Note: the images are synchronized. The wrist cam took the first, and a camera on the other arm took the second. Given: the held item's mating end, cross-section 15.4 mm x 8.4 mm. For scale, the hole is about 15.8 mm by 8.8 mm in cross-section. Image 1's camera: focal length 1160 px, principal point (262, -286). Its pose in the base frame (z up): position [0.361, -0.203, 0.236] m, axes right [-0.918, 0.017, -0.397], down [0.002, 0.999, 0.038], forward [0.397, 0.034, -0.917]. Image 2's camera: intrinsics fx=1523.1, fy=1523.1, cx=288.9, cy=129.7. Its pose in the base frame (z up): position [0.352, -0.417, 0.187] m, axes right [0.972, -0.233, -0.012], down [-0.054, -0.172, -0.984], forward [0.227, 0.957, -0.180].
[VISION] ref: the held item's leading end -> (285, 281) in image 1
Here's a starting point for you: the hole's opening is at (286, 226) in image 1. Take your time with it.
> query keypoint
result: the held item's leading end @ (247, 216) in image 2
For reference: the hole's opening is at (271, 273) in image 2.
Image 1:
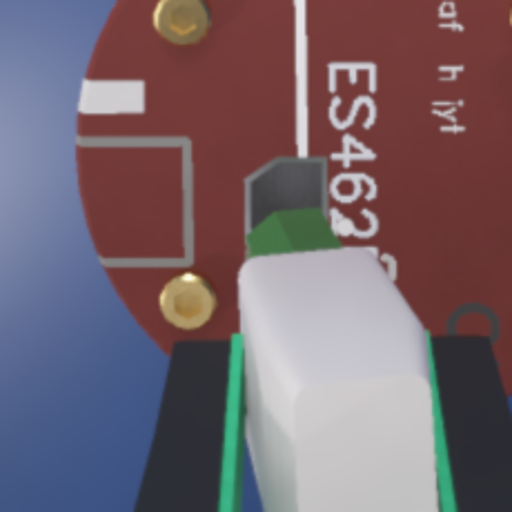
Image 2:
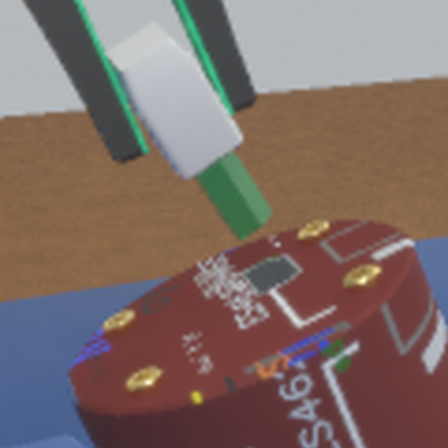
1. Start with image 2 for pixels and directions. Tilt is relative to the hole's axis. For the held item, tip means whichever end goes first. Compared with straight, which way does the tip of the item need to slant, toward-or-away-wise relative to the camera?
Toward the camera
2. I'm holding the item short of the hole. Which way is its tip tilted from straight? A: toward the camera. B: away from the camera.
B
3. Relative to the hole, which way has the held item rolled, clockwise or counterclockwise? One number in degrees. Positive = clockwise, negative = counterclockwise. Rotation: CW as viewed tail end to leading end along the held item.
-1
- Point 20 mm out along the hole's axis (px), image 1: (284, 315)
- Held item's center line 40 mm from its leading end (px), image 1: (362, 465)
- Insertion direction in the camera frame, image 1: [0.03, -0.03, 1.00]
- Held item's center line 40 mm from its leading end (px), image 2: (141, 51)
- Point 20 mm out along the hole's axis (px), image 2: (233, 183)
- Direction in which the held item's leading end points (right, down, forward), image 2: [0.47, 0.78, 0.41]
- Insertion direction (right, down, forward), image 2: [0.37, 0.90, 0.25]
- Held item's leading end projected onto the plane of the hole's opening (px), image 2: (271, 273)
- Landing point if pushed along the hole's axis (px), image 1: (286, 227)
